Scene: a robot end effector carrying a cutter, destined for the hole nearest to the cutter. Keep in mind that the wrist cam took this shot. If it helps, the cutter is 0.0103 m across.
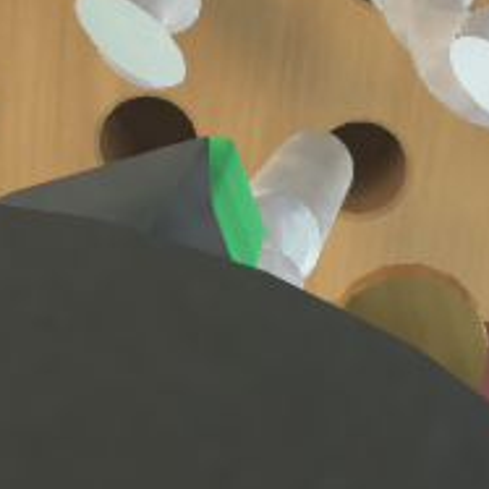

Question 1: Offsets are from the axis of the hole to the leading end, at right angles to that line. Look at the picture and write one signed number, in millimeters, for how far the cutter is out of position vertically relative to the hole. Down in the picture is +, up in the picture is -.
-3.8 mm
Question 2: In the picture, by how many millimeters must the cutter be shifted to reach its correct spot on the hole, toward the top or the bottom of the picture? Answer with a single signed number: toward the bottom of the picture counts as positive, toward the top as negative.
+3.8 mm
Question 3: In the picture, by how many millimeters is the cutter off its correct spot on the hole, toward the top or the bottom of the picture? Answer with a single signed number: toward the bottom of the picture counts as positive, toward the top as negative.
-3.8 mm
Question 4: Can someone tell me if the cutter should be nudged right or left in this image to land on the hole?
It should be nudged right.
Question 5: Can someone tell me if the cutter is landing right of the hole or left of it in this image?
It's landing left of it.
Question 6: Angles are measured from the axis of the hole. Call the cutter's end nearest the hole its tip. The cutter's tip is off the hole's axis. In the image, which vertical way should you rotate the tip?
Up
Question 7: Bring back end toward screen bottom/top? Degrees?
Toward screen bottom, 7°
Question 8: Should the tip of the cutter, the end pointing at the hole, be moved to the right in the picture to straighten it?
No
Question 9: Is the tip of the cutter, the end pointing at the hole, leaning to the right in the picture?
Yes
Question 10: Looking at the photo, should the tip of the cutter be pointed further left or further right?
It should be pointed further left.
